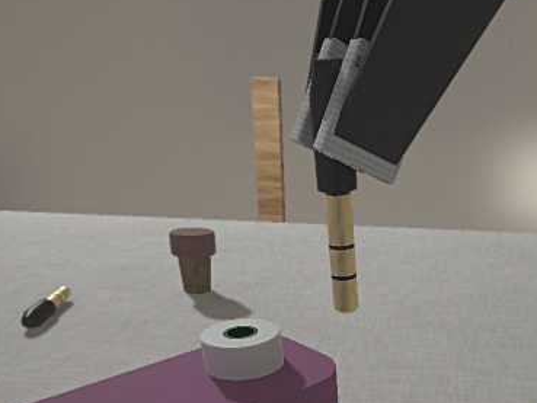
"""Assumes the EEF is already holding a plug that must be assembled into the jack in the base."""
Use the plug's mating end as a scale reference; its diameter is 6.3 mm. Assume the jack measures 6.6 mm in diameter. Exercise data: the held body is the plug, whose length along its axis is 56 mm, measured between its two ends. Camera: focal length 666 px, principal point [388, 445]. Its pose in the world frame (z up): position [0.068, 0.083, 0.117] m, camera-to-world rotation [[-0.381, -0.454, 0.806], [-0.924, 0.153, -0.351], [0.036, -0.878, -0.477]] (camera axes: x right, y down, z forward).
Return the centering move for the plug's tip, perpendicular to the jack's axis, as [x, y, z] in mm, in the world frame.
[-0.2, 27.7, -2.0]
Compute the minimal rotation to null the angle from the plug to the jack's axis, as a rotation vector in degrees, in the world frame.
[1, 0, 0]
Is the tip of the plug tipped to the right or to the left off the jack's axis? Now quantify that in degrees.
1° right
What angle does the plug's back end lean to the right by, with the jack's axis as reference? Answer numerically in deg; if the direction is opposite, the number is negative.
-1
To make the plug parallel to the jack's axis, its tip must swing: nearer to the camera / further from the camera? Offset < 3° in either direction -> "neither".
neither
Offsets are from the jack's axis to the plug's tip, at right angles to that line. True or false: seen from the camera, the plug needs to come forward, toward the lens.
True
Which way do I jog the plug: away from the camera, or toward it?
toward
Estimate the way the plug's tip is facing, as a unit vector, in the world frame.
[0.04, -0.09, -0.99]
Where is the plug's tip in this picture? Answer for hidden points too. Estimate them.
[346, 310]
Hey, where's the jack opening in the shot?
[240, 332]
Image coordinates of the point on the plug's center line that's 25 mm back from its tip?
[339, 210]
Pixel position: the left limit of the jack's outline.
[226, 333]
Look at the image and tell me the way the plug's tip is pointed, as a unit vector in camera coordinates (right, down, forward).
[0.04, 0.84, 0.54]
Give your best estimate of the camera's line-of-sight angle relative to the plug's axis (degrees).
69
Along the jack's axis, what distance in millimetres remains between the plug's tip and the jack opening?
1.1 mm
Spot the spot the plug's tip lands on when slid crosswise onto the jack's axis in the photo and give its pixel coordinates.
[239, 328]
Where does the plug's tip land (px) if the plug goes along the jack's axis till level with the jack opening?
[346, 314]
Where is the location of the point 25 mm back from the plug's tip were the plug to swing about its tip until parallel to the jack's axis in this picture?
[340, 210]
